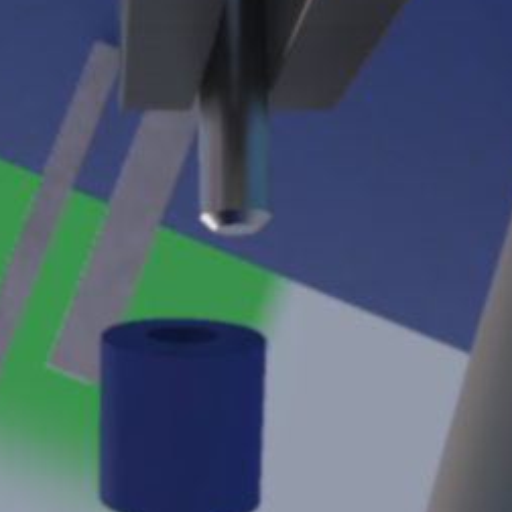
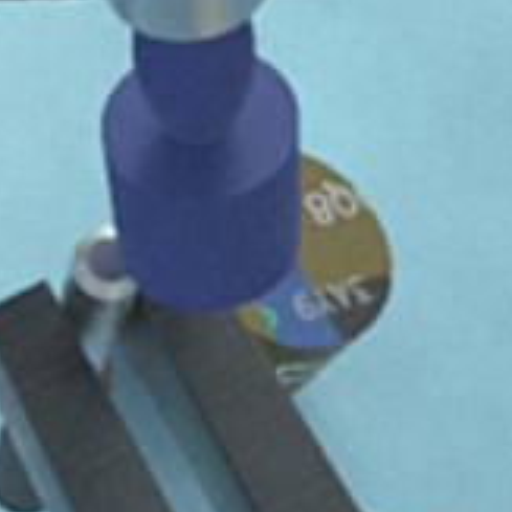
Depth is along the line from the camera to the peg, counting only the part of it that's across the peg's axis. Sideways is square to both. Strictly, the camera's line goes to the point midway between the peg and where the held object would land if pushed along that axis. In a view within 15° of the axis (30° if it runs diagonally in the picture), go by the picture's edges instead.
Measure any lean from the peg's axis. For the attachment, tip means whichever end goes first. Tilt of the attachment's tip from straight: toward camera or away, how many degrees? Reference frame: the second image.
Toward, 13°
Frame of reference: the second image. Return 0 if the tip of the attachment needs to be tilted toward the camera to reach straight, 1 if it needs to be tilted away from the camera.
1
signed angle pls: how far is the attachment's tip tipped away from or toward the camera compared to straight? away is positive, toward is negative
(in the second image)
-13°
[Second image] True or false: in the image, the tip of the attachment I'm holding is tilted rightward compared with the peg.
True
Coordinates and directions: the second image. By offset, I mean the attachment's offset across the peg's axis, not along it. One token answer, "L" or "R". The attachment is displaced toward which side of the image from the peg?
R
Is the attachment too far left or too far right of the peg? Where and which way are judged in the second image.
right
